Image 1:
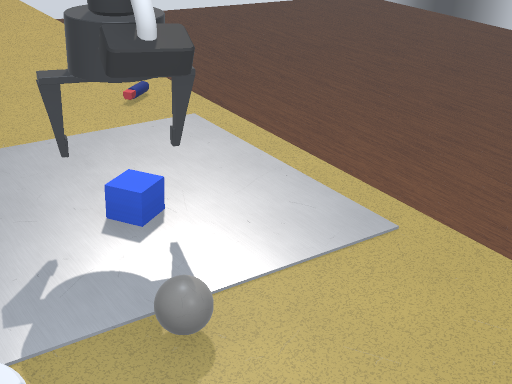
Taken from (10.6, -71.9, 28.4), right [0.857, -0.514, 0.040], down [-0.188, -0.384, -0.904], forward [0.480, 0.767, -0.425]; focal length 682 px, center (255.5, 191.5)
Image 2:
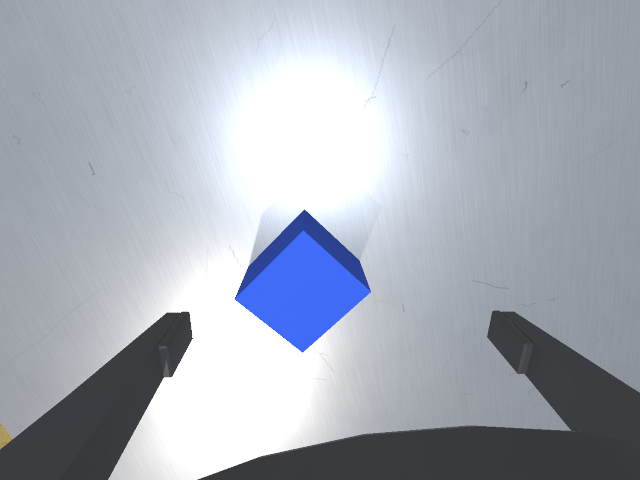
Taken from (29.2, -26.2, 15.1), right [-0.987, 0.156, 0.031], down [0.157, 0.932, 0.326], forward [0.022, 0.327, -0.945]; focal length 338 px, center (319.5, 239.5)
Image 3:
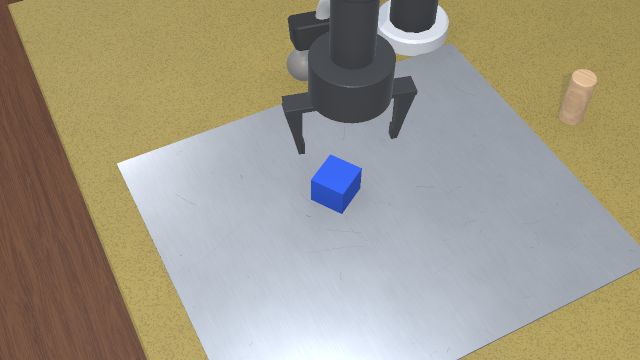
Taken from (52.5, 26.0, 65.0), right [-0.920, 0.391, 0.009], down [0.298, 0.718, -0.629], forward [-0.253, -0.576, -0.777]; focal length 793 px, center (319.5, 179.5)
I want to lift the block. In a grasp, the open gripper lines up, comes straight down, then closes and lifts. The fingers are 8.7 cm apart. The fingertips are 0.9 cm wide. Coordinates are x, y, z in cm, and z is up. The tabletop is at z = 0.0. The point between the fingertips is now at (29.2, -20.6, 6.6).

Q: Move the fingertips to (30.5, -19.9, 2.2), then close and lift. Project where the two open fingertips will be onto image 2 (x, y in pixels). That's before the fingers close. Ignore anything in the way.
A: (199, 283) and (404, 283)

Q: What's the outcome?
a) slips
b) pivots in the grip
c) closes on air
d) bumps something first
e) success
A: e

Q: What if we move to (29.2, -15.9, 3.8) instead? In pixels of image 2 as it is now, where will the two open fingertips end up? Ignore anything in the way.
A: (245, 383) and (454, 380)

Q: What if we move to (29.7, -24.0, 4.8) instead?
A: (162, 197) and (442, 199)

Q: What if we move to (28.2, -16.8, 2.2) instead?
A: (269, 337) and (460, 336)

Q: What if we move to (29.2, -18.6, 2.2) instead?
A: (237, 306) and (438, 305)

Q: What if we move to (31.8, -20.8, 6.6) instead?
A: (98, 331) and (398, 329)

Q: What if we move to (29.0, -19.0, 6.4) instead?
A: (213, 362) and (490, 360)

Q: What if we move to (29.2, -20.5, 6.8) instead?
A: (190, 330) and (491, 328)
